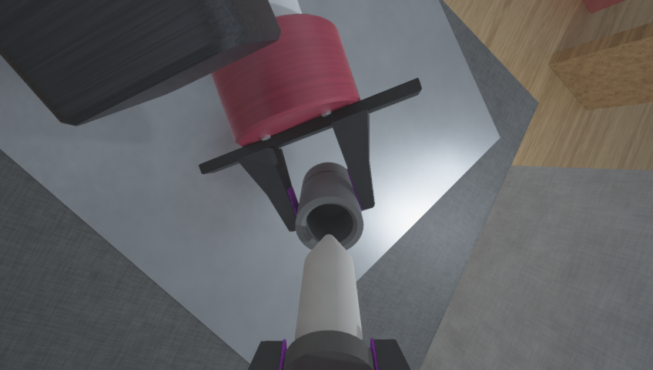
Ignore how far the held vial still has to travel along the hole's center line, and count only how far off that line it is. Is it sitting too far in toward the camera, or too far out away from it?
Too far out away from it
